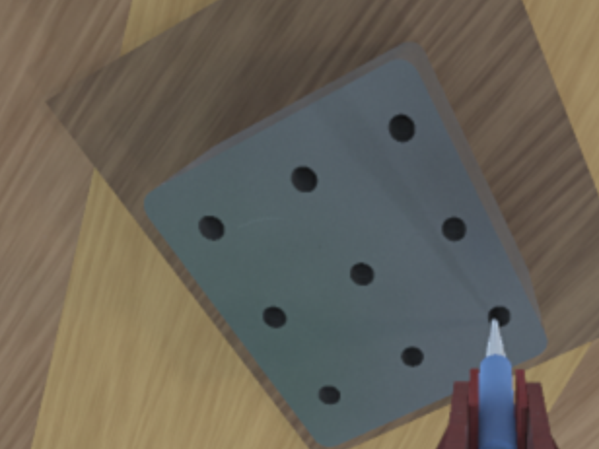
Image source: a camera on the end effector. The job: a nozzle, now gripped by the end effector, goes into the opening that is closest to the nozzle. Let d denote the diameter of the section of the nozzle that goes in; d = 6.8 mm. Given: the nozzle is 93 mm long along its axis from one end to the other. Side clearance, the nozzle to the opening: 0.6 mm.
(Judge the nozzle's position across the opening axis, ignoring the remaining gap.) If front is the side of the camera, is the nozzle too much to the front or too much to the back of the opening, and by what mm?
Too much to the back, 1.2 mm.
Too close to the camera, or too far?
Too far.
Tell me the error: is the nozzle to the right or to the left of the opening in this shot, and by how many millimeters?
To the left, 1.8 millimeters
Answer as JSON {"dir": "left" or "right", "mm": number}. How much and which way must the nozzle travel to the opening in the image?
{"dir": "right", "mm": 1.8}
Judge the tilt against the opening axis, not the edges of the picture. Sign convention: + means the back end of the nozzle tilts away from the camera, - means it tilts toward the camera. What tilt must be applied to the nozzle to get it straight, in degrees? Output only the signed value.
+5
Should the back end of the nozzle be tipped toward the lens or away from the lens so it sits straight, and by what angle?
Away from the lens, 5°
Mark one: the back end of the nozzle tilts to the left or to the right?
left
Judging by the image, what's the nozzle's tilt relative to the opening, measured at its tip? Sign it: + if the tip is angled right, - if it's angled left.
2°
